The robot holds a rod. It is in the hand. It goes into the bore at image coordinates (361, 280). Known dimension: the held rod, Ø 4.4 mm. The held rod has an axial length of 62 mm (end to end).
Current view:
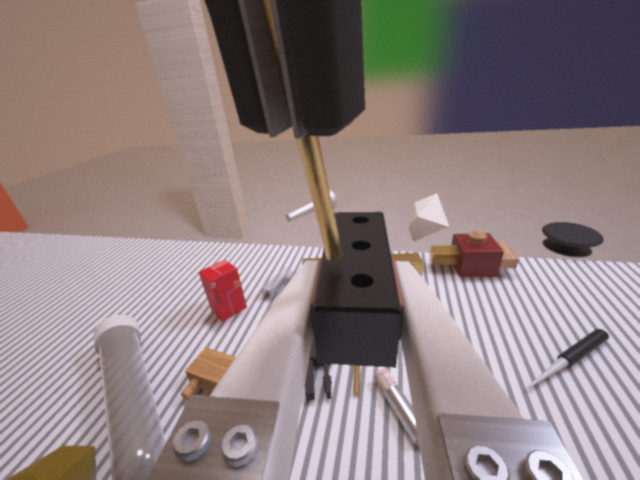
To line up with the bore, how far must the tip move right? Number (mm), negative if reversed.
7.0

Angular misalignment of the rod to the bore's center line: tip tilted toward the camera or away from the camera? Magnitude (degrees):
14 degrees away

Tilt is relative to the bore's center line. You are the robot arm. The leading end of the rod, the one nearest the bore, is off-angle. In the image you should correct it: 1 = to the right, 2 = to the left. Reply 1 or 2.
2

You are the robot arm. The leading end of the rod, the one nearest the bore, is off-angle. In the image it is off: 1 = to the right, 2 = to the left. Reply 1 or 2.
1

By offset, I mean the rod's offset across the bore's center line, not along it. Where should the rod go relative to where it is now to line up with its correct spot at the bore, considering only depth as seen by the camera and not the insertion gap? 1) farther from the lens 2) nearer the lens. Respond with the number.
2

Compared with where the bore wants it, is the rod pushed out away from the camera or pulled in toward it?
Pushed out
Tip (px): (334, 255)
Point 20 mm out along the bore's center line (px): (362, 207)
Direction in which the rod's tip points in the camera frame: [0.20, 0.71, 0.68]
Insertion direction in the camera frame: [0.07, 0.86, 0.50]

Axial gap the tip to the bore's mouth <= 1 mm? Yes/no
No
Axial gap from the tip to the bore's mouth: 3.6 mm
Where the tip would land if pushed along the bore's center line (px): (334, 266)
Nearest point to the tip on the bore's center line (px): (362, 268)
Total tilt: 15 degrees
